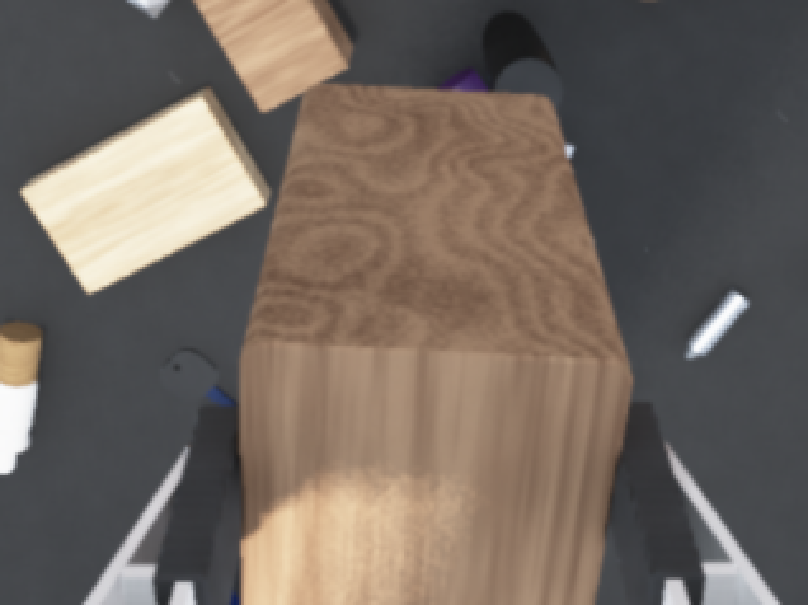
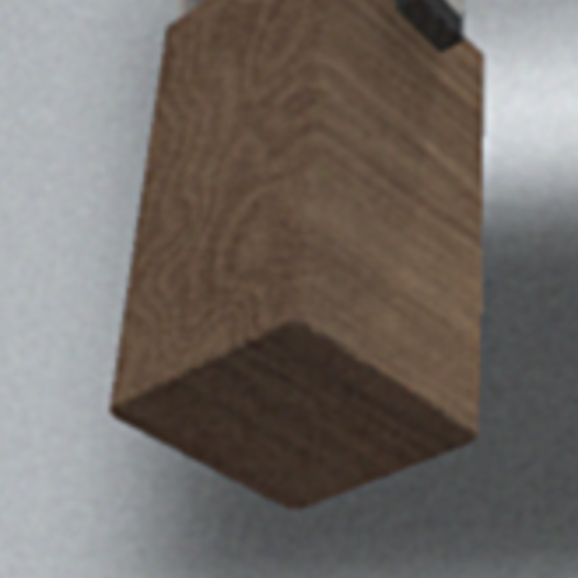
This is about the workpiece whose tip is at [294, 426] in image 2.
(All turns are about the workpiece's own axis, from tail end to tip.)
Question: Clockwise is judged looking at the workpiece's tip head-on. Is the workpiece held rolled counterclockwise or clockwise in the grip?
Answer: Counterclockwise
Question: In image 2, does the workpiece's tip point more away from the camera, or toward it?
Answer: Toward
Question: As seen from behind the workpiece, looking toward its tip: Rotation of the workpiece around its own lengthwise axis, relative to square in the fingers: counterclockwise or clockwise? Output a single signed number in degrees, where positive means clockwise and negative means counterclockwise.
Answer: +4
